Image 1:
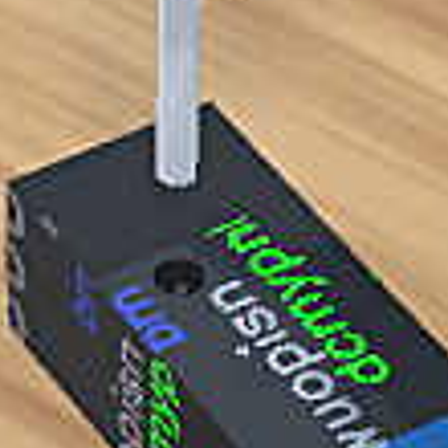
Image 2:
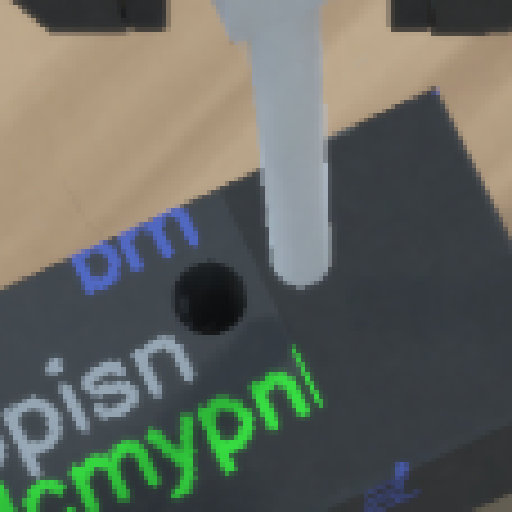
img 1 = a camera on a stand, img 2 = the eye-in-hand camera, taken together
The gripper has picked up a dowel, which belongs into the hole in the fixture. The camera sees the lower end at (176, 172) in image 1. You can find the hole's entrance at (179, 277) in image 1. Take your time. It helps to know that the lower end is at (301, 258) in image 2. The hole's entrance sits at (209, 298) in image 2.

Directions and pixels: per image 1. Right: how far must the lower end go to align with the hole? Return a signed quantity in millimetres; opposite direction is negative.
+0.6

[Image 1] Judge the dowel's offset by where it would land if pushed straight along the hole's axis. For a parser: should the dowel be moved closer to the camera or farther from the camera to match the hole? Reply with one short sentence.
It should be moved closer to the camera.

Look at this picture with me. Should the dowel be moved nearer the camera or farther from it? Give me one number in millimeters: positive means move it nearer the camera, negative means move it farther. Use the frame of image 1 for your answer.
+7.5 mm

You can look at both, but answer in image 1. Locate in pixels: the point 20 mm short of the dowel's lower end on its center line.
(179, 32)

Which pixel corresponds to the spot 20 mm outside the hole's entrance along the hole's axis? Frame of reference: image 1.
(182, 140)

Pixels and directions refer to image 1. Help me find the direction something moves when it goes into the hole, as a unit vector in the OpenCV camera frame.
[-0.04, 0.71, 0.70]

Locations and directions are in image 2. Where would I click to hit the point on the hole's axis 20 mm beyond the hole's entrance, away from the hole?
(187, 185)

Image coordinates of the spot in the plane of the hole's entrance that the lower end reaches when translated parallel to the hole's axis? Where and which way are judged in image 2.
(304, 302)

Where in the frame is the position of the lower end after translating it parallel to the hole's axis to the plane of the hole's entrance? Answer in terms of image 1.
(175, 230)
